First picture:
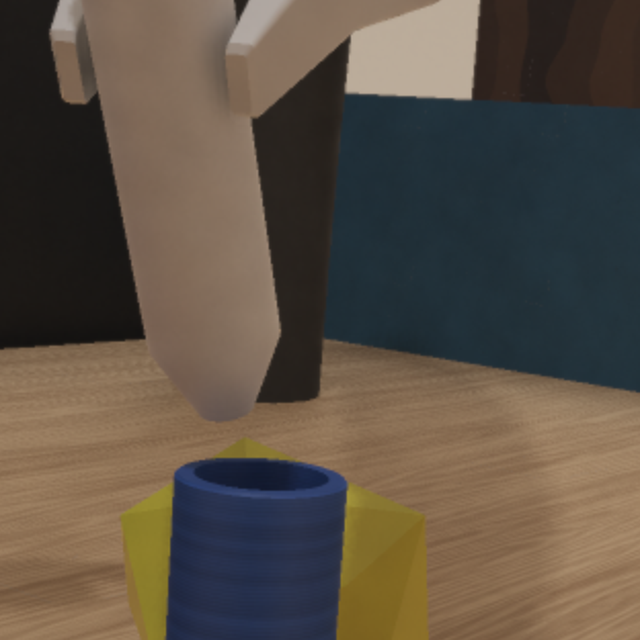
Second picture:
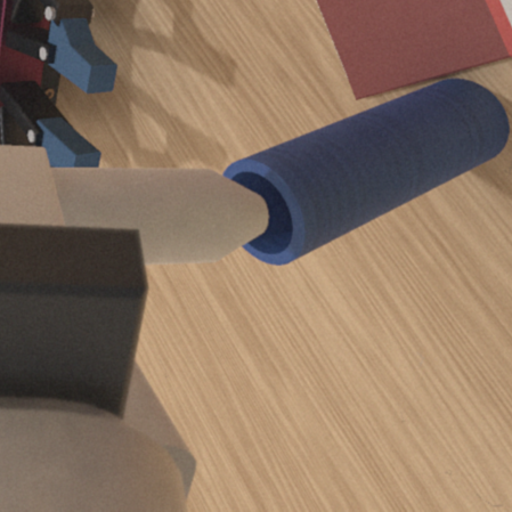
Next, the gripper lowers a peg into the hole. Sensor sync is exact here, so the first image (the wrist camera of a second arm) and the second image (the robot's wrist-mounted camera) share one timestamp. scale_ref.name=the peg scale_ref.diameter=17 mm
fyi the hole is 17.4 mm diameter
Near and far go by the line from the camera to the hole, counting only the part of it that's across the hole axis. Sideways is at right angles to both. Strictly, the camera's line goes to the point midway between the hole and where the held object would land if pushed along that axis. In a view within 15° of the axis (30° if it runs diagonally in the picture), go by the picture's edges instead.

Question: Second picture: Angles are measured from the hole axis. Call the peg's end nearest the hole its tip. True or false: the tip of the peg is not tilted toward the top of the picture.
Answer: True
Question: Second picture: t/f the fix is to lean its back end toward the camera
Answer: true
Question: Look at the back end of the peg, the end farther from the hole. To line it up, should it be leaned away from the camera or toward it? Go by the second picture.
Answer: Toward it
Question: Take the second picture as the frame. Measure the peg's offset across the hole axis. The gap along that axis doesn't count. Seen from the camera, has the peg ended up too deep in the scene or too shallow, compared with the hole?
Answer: Too shallow
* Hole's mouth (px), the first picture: (261, 475)
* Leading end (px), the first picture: (226, 408)
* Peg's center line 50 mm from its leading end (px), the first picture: (162, 26)
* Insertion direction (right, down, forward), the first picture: [-0.08, 0.98, 0.18]
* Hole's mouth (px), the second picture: (257, 212)
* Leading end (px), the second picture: (257, 214)
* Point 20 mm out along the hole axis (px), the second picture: (183, 246)
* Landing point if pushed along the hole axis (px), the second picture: (283, 202)
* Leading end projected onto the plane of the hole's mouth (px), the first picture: (222, 462)
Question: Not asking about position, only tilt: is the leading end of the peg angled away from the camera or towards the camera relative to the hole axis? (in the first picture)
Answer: Away
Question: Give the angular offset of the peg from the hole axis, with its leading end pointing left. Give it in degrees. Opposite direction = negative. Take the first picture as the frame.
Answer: -11
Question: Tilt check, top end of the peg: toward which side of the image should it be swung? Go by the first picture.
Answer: Right
